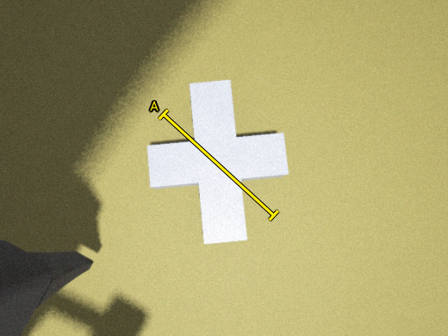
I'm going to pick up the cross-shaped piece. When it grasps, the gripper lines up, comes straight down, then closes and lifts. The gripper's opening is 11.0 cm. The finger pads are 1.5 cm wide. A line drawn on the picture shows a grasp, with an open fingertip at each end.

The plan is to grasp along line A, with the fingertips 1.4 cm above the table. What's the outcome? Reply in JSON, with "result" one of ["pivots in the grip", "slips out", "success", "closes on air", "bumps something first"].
{"result": "success"}
